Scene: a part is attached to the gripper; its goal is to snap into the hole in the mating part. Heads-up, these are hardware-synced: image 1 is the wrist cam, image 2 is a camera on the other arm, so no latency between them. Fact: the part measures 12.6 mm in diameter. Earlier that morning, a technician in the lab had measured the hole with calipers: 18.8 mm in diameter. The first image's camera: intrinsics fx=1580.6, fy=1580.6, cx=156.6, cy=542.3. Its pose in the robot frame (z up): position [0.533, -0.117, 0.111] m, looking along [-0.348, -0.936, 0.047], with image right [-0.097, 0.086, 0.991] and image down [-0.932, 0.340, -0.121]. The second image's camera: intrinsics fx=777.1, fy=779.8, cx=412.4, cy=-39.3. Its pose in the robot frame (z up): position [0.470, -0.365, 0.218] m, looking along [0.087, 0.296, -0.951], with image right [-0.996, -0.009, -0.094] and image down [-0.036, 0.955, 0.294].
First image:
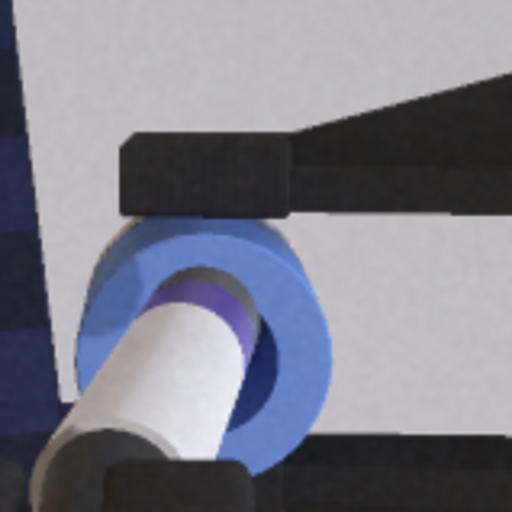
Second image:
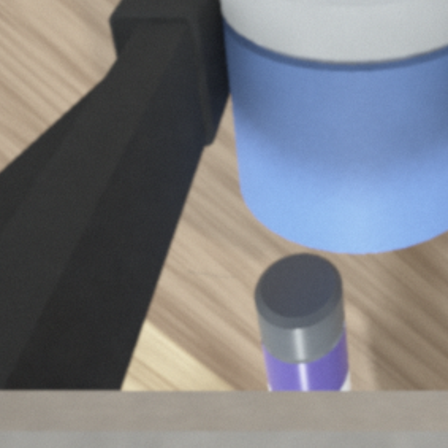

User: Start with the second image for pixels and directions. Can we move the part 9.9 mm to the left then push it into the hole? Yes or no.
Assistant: No. That move goes the wrong way. Tilt the part's back end 7.8° toward the viewer, pivoting on its leading end. Move the part 9.9 mm to the right. Then slide it straight in.
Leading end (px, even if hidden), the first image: (203, 321)
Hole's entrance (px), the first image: (203, 364)
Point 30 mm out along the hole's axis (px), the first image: (210, 432)
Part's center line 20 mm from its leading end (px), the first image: (179, 366)
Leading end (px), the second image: (298, 284)
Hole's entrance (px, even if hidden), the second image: (365, 165)
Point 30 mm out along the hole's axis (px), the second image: (370, 335)
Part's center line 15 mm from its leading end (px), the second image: (305, 349)
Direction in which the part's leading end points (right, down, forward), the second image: [0.00, -0.86, -0.50]
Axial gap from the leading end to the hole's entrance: 20.9 mm
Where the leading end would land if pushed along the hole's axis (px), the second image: (289, 162)
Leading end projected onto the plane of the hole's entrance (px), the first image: (199, 283)

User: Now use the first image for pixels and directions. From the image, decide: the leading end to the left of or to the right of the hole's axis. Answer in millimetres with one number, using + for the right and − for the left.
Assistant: -0.7

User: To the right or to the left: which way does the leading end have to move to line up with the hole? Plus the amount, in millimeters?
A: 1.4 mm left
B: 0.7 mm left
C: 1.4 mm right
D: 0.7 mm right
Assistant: D
